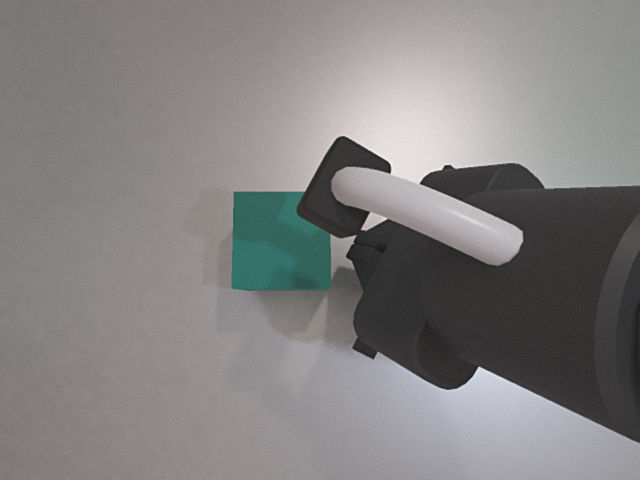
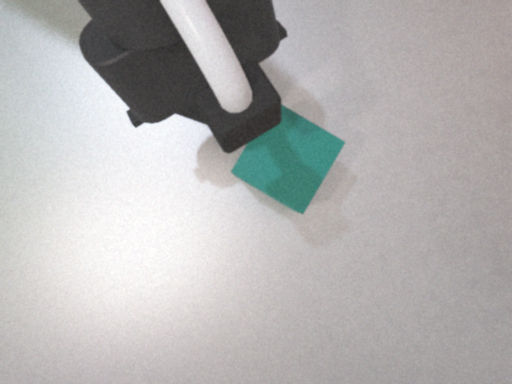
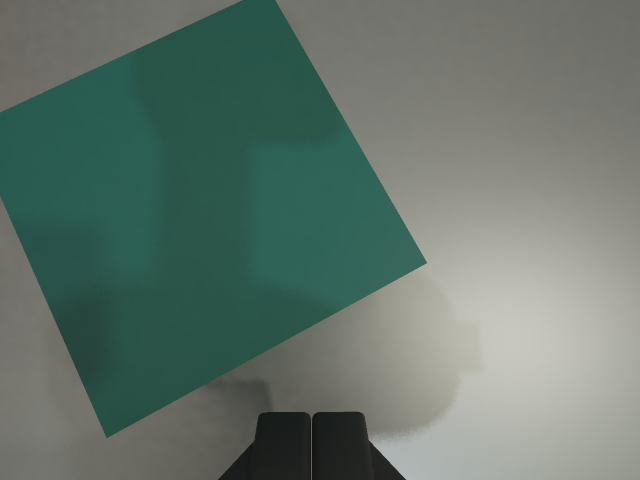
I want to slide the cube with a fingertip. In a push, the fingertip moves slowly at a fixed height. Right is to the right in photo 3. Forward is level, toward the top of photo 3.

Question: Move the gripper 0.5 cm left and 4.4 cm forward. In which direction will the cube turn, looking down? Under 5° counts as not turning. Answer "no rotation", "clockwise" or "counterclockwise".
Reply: counterclockwise
